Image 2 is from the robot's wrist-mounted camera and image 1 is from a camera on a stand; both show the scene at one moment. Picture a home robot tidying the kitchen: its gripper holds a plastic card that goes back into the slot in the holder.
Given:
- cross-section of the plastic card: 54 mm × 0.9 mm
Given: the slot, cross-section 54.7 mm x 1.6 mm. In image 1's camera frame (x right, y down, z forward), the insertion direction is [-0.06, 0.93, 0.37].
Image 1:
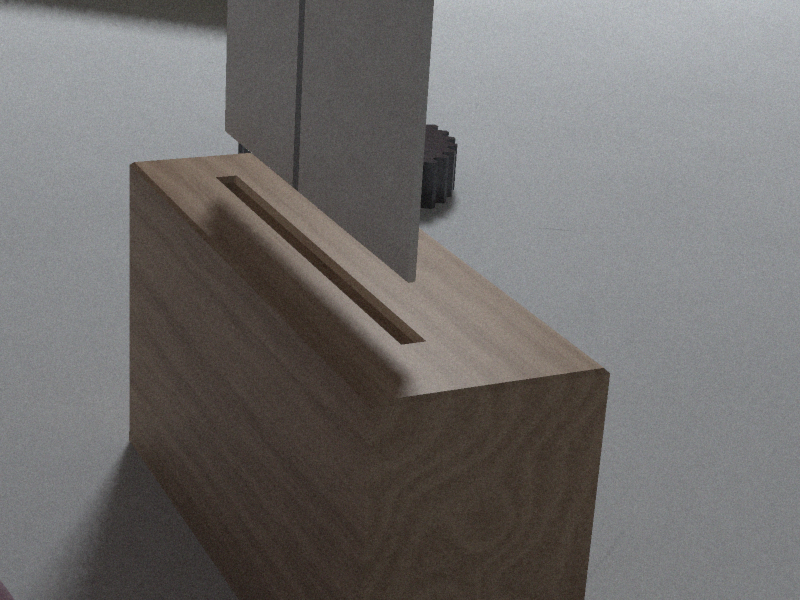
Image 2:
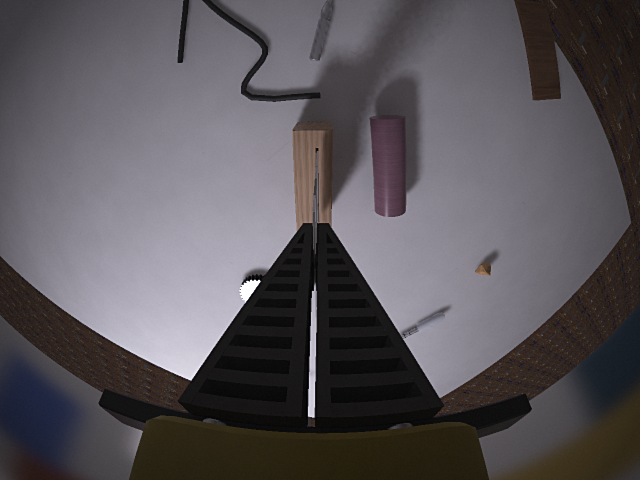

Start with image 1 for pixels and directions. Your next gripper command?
It's lined up and straight, so guide it straight in.
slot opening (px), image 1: (309, 250)
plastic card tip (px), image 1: (309, 199)
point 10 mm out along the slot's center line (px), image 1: (312, 167)
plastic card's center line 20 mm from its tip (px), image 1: (316, 25)
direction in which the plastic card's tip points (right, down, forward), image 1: [-0.06, 0.93, 0.37]
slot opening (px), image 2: (317, 186)
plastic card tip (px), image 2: (317, 190)
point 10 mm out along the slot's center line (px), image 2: (317, 192)
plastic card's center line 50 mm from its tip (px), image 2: (316, 227)
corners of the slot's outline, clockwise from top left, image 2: (316, 149), (318, 149), (319, 220), (316, 220)
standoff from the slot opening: 6.2 mm
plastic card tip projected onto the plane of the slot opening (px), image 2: (317, 186)
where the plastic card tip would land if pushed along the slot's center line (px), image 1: (307, 250)
